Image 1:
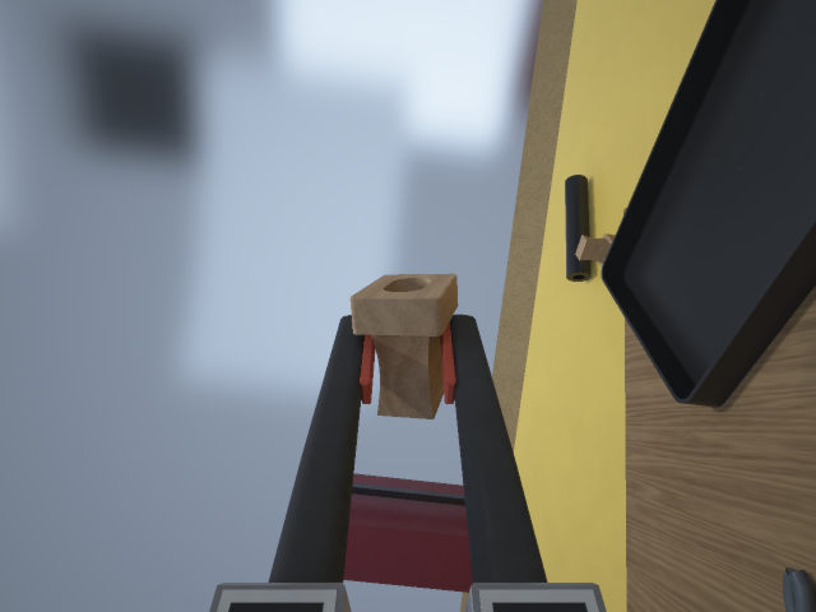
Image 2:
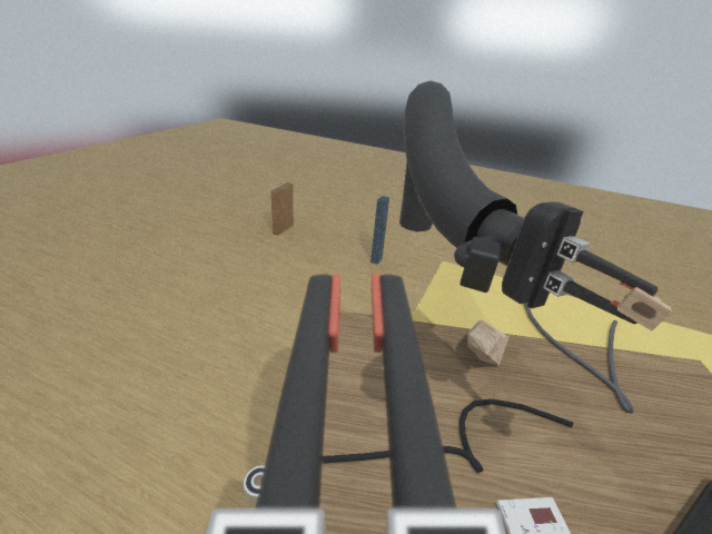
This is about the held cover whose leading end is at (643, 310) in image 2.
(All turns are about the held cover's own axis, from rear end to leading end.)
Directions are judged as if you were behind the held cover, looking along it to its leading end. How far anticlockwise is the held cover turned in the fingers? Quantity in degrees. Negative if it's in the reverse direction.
14

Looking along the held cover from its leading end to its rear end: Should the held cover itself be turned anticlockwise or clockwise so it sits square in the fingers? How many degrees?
anticlockwise, 14°
